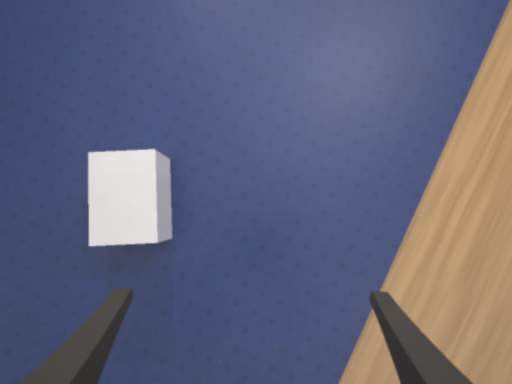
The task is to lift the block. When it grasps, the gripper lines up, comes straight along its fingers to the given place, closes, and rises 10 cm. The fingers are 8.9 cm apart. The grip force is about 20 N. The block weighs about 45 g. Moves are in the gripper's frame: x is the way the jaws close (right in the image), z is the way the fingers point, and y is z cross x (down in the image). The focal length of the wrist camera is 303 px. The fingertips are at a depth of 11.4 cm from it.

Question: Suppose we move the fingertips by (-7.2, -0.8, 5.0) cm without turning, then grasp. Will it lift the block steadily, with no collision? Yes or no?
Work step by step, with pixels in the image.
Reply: Open fingertips: (24, 205) and (199, 208)
Their height above the table: 3.4 cm
Way in: clear.
Between the pads: nothing. They close 0.4 cm short of it.
Answer: No

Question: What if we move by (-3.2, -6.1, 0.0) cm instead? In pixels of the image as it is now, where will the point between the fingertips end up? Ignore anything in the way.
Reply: (143, 130)

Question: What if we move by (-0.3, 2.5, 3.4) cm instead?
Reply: (245, 280)

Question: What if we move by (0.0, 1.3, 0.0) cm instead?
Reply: (251, 317)
